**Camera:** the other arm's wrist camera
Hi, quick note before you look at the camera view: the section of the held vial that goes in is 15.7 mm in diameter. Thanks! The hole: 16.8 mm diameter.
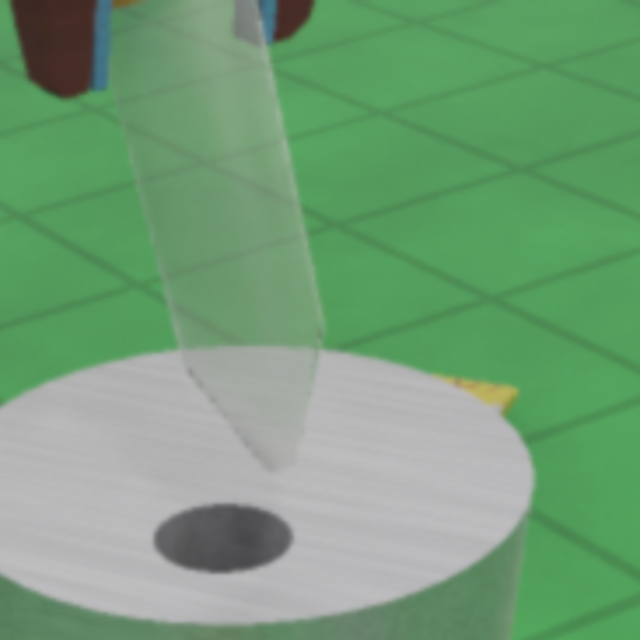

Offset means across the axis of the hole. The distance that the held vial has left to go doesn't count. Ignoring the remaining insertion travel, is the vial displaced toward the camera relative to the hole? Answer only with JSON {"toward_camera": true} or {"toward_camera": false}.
{"toward_camera": true}

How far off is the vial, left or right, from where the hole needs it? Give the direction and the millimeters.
6.5 mm right

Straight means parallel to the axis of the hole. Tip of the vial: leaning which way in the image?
Right

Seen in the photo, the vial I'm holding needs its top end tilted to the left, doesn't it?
No

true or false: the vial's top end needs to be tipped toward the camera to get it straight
true

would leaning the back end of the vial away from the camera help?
no
